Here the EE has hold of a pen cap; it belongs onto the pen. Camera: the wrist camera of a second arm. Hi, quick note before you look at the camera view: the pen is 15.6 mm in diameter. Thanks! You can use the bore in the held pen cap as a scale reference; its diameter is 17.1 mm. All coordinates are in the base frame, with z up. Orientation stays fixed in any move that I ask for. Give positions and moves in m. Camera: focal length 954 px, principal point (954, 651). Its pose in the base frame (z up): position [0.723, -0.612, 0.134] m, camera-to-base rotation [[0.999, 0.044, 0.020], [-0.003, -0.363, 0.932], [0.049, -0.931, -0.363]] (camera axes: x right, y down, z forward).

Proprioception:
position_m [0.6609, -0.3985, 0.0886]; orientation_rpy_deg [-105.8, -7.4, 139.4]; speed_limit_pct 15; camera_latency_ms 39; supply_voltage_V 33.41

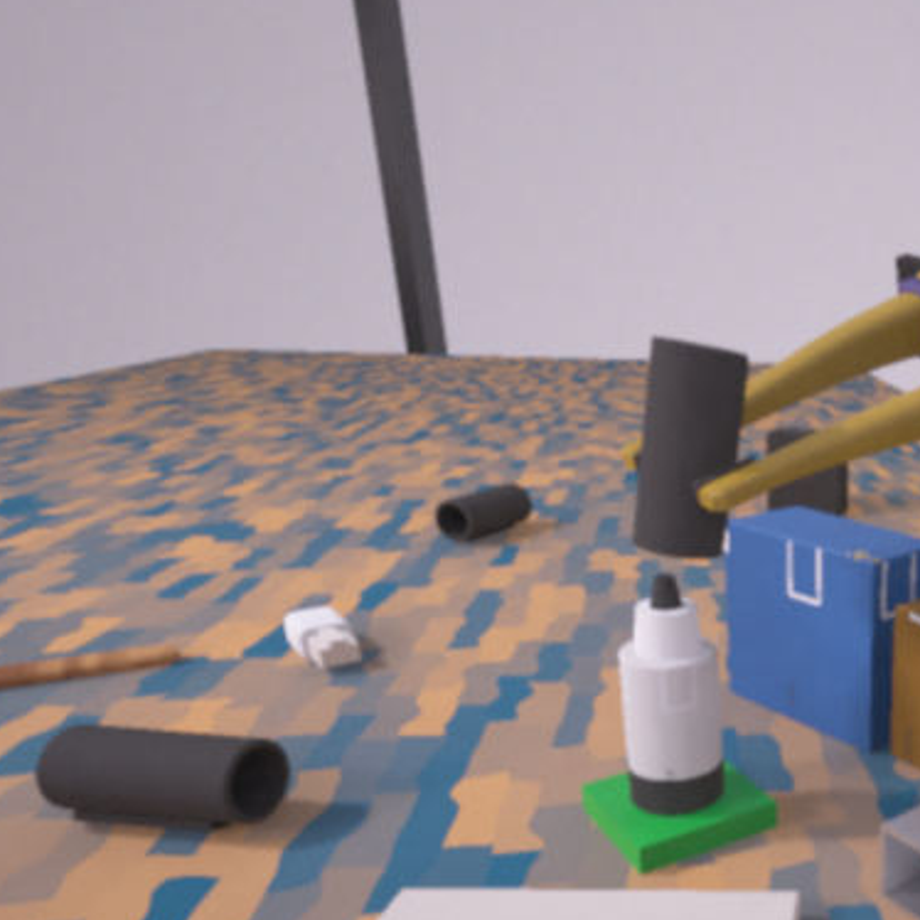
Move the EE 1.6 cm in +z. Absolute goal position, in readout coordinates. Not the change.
[0.6609, -0.3985, 0.1046]
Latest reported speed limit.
15%
